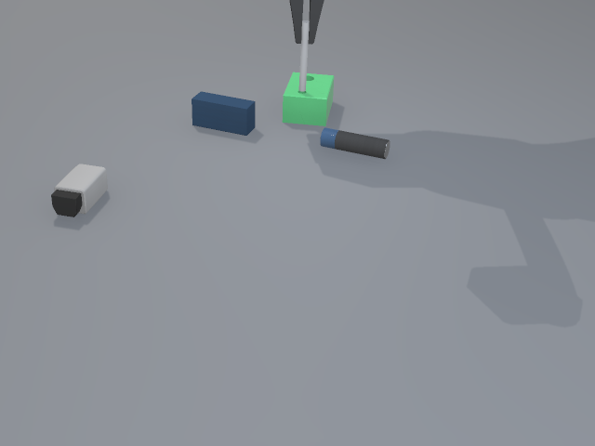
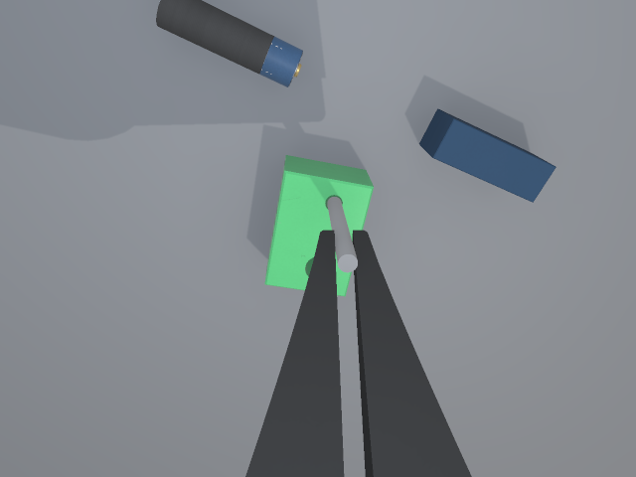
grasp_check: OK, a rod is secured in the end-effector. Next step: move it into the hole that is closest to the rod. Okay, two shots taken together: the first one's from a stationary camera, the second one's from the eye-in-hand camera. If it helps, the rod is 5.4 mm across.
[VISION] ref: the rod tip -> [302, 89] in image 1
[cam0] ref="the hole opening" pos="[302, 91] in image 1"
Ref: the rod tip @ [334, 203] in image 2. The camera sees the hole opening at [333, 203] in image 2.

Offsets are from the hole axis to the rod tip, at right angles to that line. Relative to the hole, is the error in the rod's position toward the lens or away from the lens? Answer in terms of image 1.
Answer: Toward the lens
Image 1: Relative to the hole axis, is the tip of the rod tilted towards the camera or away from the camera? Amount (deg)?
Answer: away, 4°
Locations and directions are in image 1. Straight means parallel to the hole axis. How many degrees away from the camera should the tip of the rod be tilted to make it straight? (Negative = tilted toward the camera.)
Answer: -4°
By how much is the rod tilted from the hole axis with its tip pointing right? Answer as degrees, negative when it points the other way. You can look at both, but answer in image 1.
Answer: -1
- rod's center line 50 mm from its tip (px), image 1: [305, 29]
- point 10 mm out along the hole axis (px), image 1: [302, 79]
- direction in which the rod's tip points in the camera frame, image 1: [-0.04, 0.82, 0.58]
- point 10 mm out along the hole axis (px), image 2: [335, 212]
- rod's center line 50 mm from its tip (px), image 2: [345, 254]
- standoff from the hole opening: 2 mm
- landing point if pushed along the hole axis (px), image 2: [333, 201]
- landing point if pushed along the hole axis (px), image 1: [302, 92]
